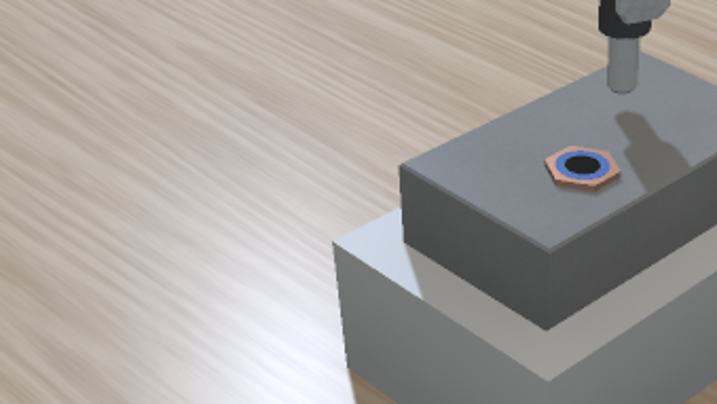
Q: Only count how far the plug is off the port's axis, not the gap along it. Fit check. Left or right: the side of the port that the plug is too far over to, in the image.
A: Right
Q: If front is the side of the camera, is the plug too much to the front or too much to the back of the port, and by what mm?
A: Too much to the back, 23 mm.
